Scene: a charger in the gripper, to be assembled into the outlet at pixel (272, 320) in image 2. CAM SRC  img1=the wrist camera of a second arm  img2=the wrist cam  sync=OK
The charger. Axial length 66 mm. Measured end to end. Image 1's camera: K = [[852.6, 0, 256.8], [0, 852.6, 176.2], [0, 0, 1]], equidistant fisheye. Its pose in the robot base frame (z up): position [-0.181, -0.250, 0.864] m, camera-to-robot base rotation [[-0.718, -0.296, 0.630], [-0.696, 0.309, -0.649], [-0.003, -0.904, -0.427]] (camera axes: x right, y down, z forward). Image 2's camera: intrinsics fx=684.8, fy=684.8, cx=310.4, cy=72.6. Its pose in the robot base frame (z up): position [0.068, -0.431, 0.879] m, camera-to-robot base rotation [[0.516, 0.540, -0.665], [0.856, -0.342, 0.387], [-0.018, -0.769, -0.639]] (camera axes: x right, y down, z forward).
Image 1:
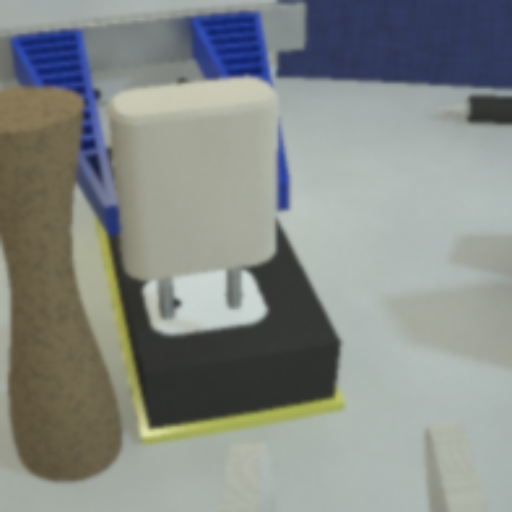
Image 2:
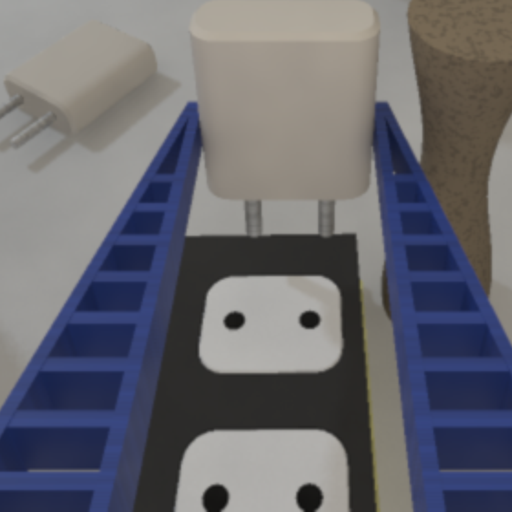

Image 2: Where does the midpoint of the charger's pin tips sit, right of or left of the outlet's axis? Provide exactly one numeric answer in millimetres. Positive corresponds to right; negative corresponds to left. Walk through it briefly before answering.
Tip at [290, 232], outlet at [272, 320]
Gap along the axis ≈ 11.4 mm
Pushed straight in, it lands at [291, 260]
Its miss has a component of 23.4 px right
Scale that way ≈ 3.8 px/mm
Offset = 23.4 / 3.8 = 6.2 mm
Answer: +6.2

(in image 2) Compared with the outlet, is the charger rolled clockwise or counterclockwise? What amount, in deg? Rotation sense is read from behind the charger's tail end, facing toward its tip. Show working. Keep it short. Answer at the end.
Across its tip, its midline runs from [246, 232] to [333, 232]
Matched to the outlet, that would run from [246, 232] to [333, 232]
So it's rolled about 0°
Answer: 0 deg

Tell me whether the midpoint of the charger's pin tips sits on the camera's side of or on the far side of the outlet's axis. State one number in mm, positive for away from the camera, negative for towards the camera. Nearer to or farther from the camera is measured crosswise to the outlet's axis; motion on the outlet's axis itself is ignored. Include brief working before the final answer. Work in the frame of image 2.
Image 2: tip at [290, 232], outlet at [272, 320]
Image 1: tip at [201, 311], outlet at [203, 299]
Let g be the gap along the axis, d the offset away from image 2's camera, and s the offset to the right in image 2
s ≈ 6.2 mm
In image 2 it looks 21.4 mm out along the axis: 0.59 g + 0.81 d - 0.02 s = 21.4
In image 1 it looks -3.3 mm out along the axis: 0.78 g - 0.6 d - 0.18 s = -3.3
Solving: g = 11.3 mm, d = 18.3 mm
Answer: +18.3

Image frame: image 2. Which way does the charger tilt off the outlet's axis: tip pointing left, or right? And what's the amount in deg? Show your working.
Tip at [290, 232]
50 mm back along its center line: [286, 76]
If it were straight, that would be at [282, 77]
The difference has a component of 4.2 px right
At about 4.46 px/mm, that's 4.2 / 4.46 = 0.9 mm
Its tail end leans asin(0.9 / 50) = 1° that way, so its tip points left
Answer: 1 deg left

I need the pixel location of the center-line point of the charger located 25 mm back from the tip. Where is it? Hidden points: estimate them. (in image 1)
[198, 237]

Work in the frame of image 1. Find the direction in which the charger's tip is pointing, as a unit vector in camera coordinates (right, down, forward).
[-0.01, 0.86, 0.52]

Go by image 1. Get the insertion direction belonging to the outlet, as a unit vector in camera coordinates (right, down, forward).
[-0.02, 0.86, 0.51]

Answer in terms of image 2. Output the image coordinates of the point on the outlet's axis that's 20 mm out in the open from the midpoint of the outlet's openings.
[267, 267]

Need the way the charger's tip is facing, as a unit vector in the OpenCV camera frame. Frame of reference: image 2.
[0.00, 0.83, 0.56]

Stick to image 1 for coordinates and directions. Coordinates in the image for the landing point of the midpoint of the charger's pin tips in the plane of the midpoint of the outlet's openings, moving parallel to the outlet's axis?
[202, 341]
